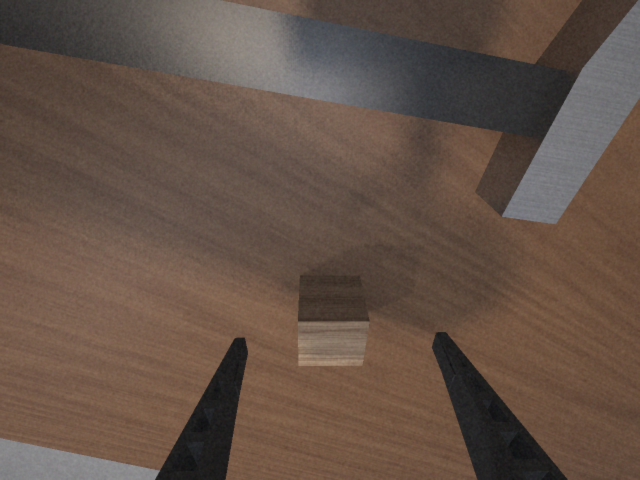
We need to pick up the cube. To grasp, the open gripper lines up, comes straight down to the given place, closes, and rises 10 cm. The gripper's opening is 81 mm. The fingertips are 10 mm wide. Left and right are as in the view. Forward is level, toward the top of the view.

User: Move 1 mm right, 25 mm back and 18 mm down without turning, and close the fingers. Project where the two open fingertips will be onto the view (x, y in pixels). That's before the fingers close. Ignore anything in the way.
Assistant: (260, 348) and (413, 343)

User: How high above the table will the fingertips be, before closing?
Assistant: 40 mm

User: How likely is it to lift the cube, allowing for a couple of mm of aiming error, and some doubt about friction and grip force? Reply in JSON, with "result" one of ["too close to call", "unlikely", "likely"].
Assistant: {"result": "unlikely"}
